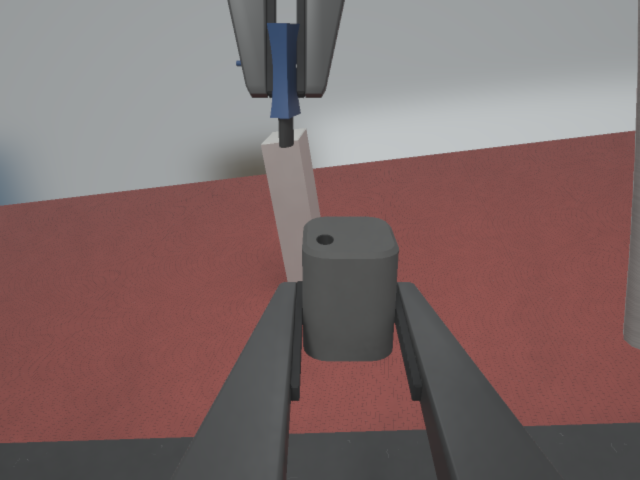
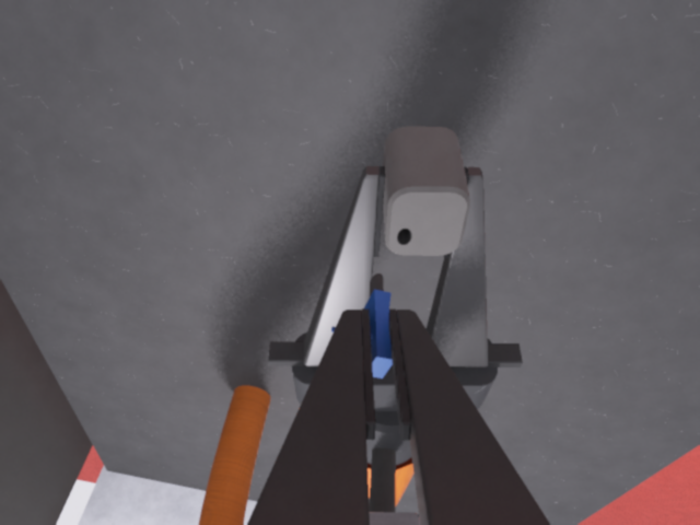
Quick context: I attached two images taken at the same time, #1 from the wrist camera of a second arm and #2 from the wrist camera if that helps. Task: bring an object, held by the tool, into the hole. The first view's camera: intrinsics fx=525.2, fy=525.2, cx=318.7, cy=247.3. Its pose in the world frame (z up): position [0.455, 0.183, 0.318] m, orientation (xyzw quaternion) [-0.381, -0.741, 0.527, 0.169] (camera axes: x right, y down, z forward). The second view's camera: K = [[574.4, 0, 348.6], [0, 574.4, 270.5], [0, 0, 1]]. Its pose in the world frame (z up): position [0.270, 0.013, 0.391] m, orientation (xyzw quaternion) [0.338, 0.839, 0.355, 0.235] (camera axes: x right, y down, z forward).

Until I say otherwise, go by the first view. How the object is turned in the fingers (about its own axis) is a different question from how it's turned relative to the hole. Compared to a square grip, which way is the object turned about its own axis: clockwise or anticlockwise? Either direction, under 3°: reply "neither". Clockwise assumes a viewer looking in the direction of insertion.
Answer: clockwise

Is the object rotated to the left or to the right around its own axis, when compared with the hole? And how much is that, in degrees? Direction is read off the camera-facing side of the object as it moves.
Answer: 17° left

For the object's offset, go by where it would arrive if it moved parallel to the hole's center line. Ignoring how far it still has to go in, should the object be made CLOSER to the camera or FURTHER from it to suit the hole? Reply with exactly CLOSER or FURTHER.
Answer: CLOSER
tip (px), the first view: (286, 145)
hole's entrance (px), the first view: (325, 239)
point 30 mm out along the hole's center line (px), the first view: (325, 118)
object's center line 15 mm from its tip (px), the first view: (285, 82)
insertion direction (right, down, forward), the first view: [0.00, 0.93, 0.38]
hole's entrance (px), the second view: (404, 236)
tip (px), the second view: (376, 280)
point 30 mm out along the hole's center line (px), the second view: (411, 315)
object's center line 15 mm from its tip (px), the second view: (377, 324)
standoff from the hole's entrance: 22.6 mm
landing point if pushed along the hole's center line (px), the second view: (374, 222)
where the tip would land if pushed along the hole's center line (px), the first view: (288, 231)
